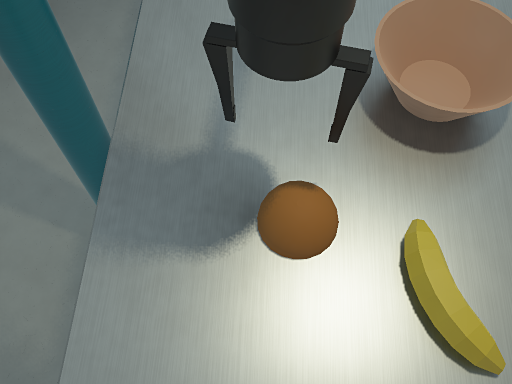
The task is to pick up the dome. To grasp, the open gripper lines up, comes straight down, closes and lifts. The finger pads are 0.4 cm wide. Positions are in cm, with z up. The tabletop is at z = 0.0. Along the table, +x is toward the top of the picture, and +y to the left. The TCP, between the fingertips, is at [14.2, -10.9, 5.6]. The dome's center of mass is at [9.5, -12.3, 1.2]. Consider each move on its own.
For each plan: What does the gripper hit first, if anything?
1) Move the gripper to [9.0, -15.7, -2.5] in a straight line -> The dome
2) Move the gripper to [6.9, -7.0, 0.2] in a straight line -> The dome
